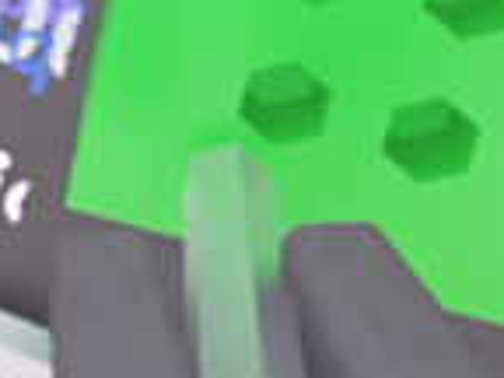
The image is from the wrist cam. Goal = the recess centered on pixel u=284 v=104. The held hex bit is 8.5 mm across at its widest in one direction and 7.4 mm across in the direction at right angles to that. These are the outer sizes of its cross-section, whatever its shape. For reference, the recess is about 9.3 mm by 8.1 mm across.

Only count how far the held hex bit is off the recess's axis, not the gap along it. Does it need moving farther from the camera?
No.
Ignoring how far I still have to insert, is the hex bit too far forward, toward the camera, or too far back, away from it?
It's too far back.
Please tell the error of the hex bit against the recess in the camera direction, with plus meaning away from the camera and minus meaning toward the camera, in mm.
+6.3 mm
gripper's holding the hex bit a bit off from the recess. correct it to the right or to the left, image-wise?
to the right
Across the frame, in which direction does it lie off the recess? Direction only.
left
